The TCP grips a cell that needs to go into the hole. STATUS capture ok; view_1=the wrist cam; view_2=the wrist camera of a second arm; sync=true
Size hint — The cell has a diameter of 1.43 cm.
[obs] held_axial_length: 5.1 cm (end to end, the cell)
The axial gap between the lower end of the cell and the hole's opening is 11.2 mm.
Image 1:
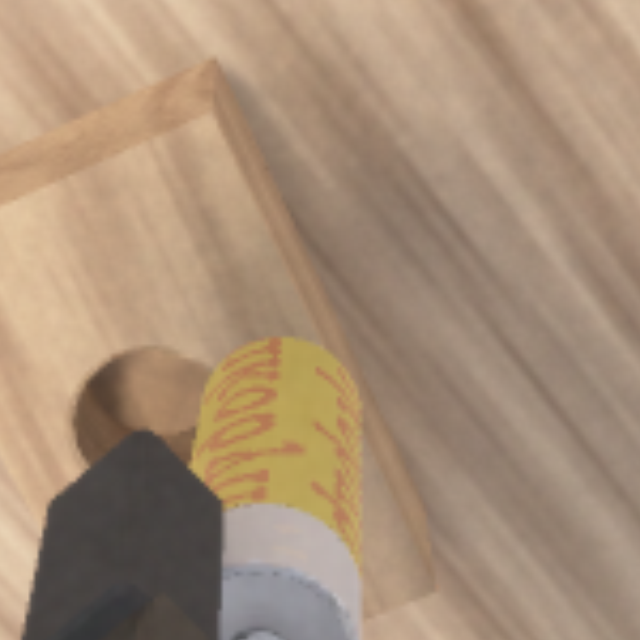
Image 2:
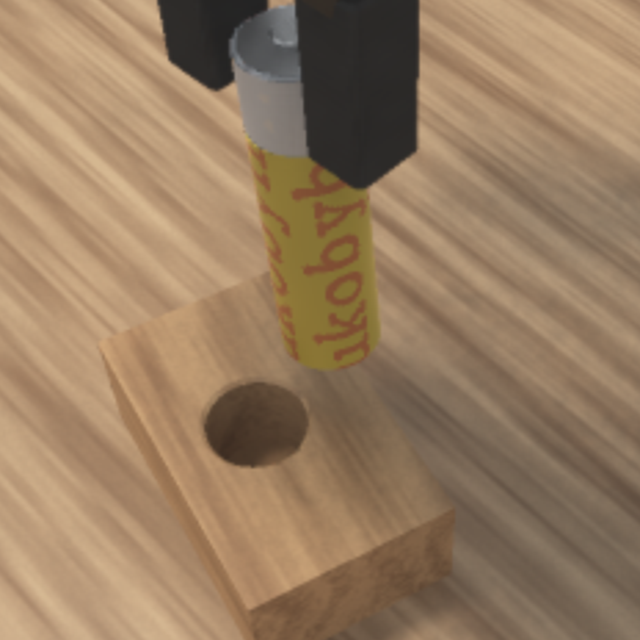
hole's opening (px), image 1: [153, 428]
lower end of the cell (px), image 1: [281, 411]
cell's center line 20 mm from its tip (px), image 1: [273, 495]
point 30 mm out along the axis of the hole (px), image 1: [137, 570]
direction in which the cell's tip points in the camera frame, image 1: [0.04, -0.42, 0.91]
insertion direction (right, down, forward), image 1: [0.00, -0.46, 0.89]
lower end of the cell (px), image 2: [331, 334]
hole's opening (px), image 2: [256, 421]
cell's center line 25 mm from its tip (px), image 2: [314, 204]
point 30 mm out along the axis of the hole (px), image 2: [233, 287]
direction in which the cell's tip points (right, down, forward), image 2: [0.01, 0.59, 0.81]
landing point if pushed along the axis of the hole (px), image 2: [335, 380]
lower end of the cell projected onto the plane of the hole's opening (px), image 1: [280, 365]

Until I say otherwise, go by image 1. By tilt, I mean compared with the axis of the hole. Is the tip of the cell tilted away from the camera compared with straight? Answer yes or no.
yes

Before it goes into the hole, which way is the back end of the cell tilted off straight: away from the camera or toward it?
The back end is tilted 3° toward the camera.

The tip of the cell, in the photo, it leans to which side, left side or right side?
right

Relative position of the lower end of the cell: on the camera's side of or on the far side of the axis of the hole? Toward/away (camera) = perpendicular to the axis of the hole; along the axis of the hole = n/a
camera's side

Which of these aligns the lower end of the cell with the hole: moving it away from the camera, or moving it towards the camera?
away
